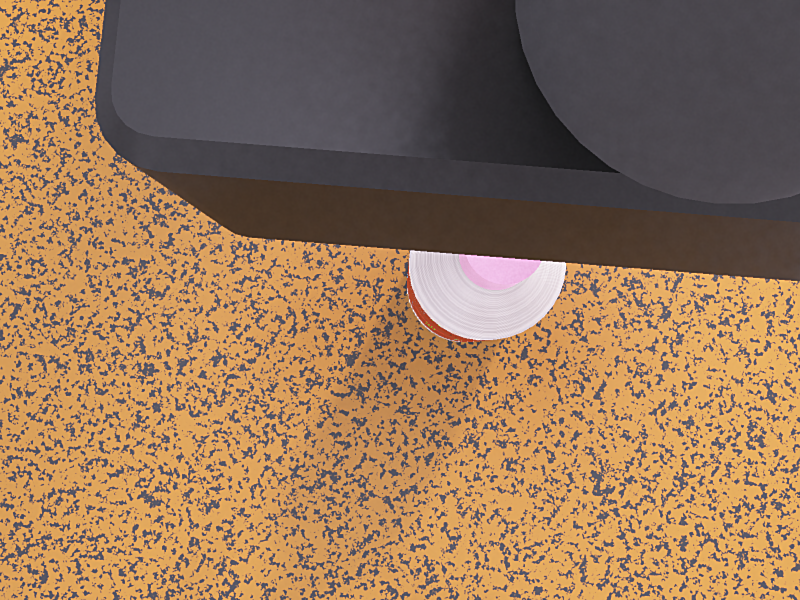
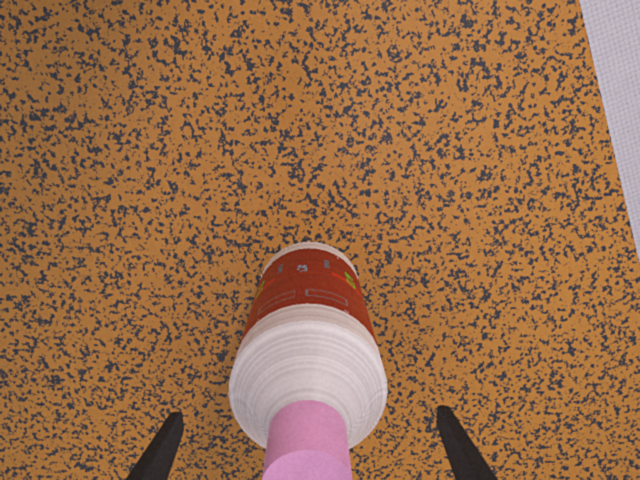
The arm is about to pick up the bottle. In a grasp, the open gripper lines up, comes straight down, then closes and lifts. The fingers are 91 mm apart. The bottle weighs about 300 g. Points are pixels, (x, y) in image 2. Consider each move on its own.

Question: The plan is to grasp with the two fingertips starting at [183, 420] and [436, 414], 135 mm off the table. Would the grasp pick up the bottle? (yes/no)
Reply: yes

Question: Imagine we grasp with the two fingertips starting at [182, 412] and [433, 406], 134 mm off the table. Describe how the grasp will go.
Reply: It's held firmly, and lifts cleanly.
